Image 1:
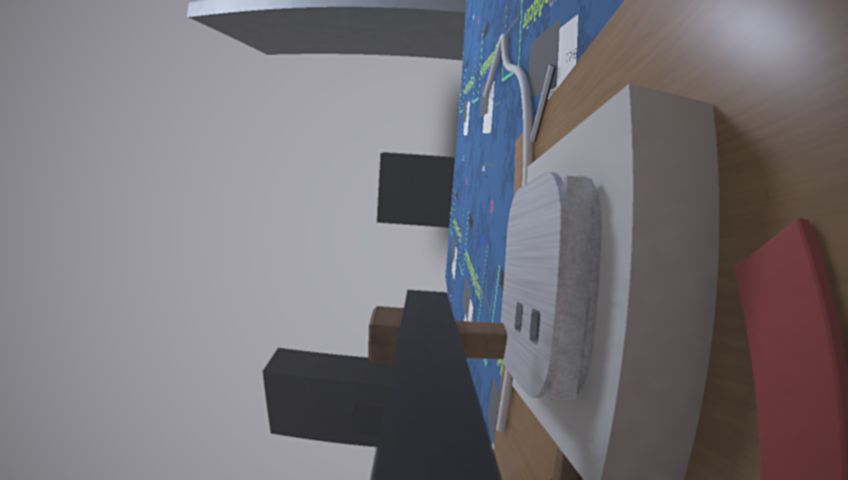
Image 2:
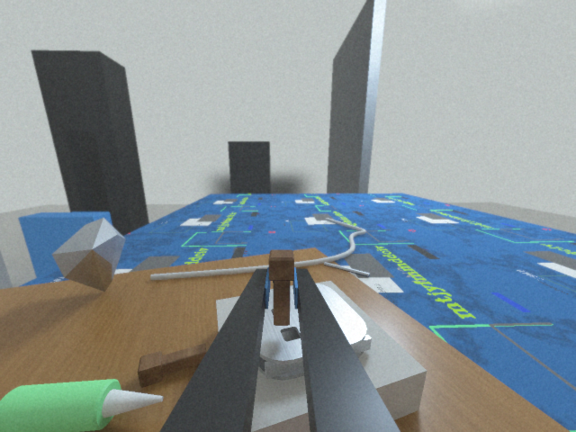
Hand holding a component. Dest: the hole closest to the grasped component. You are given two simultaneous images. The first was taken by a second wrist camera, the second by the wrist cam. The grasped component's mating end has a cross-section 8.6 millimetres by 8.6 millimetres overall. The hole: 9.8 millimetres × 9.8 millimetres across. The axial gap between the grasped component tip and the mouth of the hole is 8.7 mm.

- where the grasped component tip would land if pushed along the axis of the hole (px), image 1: x=532, y=341
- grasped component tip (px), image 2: x=281, y=320
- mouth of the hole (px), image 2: x=290, y=333
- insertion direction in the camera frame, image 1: [1.00, 0.07, 0.02]
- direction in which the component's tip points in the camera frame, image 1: [1.00, 0.07, 0.02]
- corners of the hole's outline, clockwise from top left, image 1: x=531, y=307, x=541, y=311, x=537, y=346, x=528, y=339
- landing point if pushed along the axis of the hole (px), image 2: x=281, y=334
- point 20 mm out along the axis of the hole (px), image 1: x=466, y=323
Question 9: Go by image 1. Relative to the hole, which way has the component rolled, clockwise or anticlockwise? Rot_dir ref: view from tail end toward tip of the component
clockwise
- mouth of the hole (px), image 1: x=534, y=326
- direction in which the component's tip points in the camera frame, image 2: [0.00, 0.97, 0.26]
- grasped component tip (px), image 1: x=503, y=340
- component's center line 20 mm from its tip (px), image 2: x=281, y=287
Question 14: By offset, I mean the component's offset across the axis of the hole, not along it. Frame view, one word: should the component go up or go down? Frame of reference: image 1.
up
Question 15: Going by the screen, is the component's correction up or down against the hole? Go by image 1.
The correction is up on the screen.
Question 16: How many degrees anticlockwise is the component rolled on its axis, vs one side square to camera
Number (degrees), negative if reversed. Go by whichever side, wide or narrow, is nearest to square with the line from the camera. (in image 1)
-28.8
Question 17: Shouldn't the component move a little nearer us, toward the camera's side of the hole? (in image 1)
Yes
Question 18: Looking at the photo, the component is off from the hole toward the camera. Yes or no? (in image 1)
No
